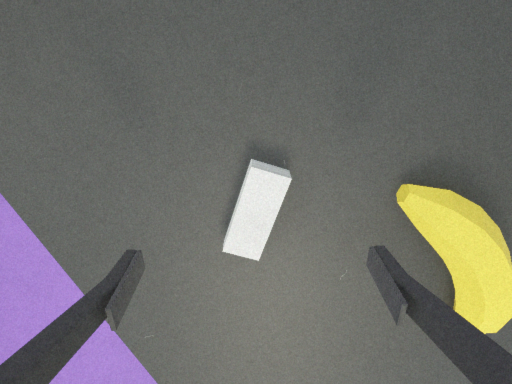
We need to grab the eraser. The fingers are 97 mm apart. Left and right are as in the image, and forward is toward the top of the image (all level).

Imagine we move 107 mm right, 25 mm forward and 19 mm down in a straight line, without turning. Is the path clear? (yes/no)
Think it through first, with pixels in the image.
Path of the gripper's tip: (255, 257) to (489, 186)
Height above the table: 49 mm to 31 mm
Nothing is in the way.
Answer: yes
